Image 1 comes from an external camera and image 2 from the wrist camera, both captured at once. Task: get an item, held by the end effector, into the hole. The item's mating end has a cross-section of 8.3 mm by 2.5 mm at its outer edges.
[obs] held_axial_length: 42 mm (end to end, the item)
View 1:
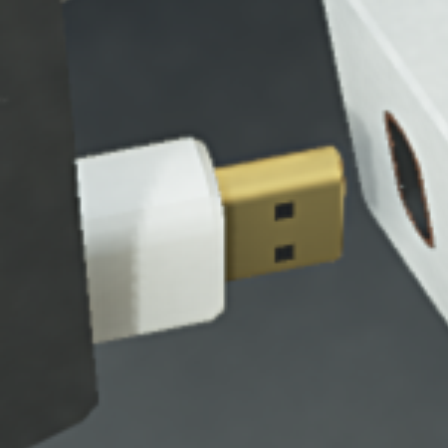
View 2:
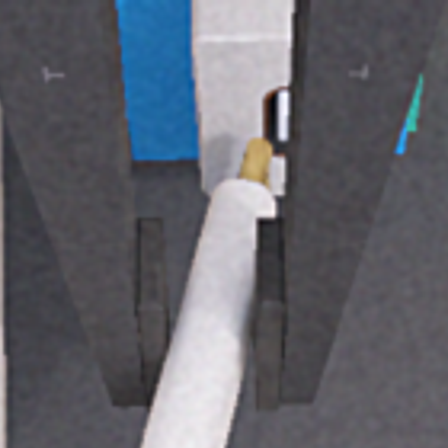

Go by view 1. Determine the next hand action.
Swing the item's back end 15° down in the image, pivoting on its tip. Shift the item 1 mm down in the image and 4 mm towards the camera. Then slide it straight in.
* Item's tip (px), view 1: (338,202)
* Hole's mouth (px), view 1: (409,179)
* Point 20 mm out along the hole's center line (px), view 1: (74,347)
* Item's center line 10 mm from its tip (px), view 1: (156,238)
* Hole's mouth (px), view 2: (283,123)
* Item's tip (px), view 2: (258,169)
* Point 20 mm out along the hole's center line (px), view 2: (290,302)
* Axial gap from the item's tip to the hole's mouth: 3 mm
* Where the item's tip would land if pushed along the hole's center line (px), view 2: (257,141)
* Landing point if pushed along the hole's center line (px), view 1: (392,175)
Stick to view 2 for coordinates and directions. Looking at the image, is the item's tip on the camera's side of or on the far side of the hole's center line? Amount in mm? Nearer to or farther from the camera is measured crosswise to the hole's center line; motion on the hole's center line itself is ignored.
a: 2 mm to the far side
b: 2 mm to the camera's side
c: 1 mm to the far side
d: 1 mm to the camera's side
a
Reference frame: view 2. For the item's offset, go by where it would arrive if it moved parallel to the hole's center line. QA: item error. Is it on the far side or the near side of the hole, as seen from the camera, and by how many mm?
Far side, 2 mm
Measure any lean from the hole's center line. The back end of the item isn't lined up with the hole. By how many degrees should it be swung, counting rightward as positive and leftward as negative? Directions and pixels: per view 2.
+13°
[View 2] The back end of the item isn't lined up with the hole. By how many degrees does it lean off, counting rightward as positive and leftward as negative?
-13°
